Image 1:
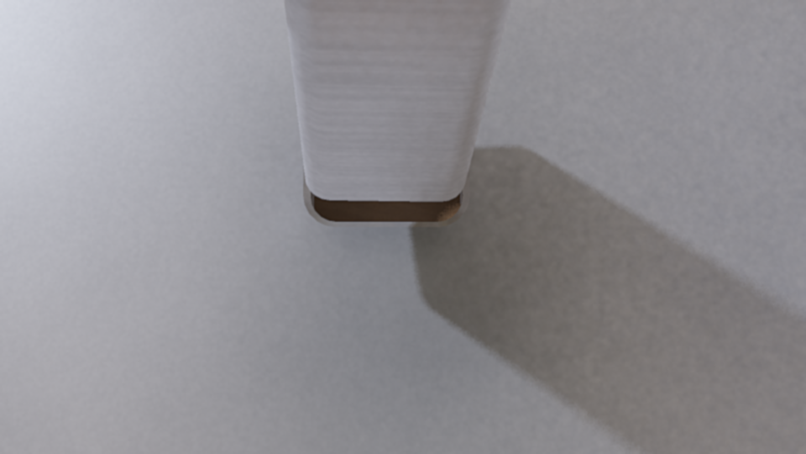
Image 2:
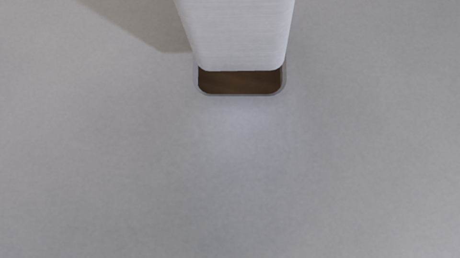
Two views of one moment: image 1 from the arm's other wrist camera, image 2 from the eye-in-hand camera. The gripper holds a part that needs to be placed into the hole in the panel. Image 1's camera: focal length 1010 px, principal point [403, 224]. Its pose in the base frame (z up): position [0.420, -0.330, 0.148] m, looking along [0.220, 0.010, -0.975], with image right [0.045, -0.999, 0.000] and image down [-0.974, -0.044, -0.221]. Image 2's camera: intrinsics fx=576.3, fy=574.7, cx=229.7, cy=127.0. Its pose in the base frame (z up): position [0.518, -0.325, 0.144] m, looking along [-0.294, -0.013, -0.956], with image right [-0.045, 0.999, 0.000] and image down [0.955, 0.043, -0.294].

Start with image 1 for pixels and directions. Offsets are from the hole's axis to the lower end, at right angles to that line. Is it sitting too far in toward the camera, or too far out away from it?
Too far in toward the camera
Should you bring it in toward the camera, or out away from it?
Out away from it
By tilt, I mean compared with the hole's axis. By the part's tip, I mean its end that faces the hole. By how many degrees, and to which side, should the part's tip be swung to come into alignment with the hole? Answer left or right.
3 degrees, right
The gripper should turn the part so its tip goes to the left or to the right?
So the tip goes to the right.
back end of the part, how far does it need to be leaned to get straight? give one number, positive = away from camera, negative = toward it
-8°
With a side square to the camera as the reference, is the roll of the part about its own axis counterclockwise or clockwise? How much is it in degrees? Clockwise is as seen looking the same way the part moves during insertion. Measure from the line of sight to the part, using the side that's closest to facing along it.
Counterclockwise, 3°
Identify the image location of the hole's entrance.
[386, 146]
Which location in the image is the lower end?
[385, 131]
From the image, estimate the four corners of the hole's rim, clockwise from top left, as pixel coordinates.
[312, 74], [461, 74], [463, 220], [309, 220]
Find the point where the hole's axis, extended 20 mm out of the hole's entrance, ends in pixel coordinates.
[383, 95]
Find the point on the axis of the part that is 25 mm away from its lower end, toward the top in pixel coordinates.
[392, 24]
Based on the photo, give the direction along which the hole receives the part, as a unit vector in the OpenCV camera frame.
[0.00, 0.22, 0.98]
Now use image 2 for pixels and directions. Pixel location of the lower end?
[240, 29]
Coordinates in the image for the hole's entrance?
[239, 52]
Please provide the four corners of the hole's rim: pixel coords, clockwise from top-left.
[197, 14], [281, 14], [283, 92], [196, 92]
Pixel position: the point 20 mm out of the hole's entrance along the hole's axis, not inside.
[240, 12]
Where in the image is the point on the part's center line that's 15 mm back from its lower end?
[238, 5]
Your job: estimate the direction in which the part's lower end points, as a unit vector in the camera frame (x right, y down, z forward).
[0.04, 0.16, 0.99]
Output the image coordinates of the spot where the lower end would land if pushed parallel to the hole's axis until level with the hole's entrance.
[239, 48]
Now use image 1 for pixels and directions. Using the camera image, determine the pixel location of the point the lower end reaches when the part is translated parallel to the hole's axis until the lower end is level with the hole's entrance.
[386, 154]
